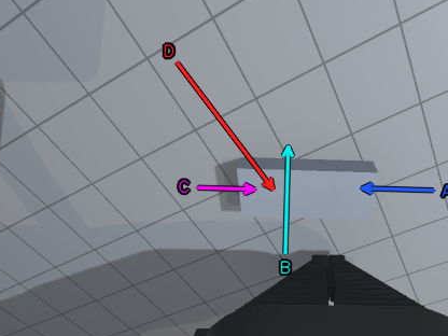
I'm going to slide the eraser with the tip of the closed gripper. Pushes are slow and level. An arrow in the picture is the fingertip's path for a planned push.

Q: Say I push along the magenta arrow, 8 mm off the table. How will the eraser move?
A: It slides along with almost no turn.
